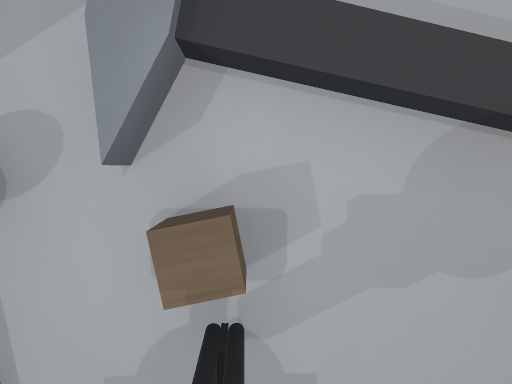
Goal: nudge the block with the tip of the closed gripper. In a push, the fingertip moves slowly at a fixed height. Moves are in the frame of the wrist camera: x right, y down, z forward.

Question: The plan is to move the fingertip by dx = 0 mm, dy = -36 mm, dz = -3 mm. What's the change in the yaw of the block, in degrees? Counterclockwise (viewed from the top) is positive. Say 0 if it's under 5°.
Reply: 14

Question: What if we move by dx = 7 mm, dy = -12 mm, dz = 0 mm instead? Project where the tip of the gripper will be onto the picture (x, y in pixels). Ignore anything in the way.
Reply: (241, 319)

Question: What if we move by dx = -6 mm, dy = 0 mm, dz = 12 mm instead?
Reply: (215, 333)

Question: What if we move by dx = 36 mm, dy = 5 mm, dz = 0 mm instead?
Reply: (304, 358)
